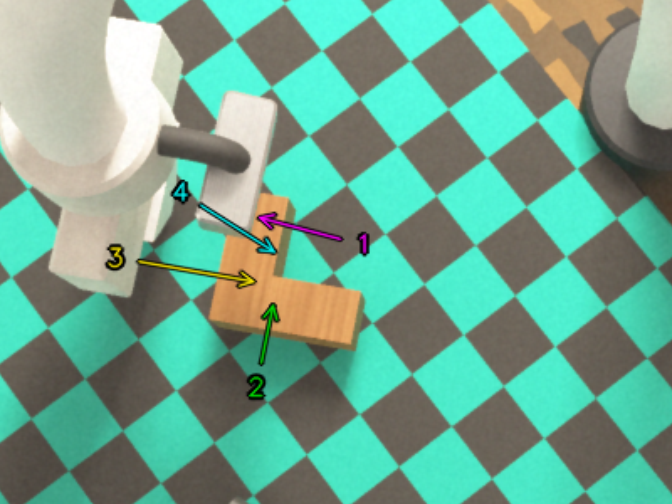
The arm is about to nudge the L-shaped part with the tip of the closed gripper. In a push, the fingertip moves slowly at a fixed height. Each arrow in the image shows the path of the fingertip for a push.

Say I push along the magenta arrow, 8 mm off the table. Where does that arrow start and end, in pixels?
From (340, 239) to (260, 217)

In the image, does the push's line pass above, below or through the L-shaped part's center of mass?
Above it

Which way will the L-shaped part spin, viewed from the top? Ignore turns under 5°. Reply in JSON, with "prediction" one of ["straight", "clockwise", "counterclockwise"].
{"prediction": "counterclockwise"}
